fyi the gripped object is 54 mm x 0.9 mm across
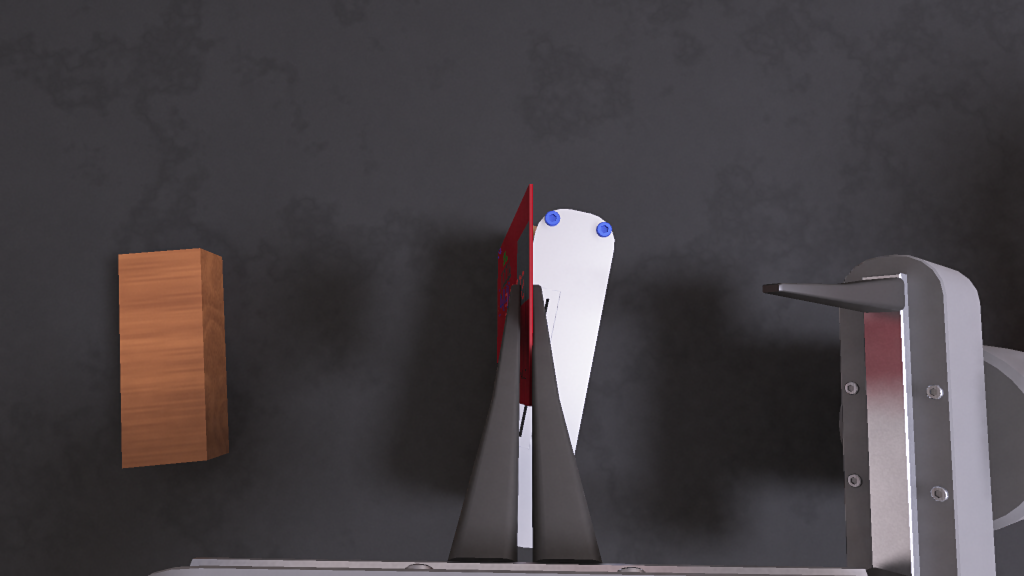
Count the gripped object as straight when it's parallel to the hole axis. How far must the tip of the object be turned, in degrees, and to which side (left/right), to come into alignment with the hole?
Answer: 4 degrees, right
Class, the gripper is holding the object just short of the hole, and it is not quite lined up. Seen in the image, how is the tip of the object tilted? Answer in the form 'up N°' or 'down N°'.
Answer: down 2°
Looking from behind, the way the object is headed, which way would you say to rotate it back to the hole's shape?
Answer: Clockwise.
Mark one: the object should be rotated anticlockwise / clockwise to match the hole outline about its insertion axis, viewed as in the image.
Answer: clockwise
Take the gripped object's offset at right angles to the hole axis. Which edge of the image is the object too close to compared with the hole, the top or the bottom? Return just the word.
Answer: top
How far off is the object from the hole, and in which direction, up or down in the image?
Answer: 16 mm up
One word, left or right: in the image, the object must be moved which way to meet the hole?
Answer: right
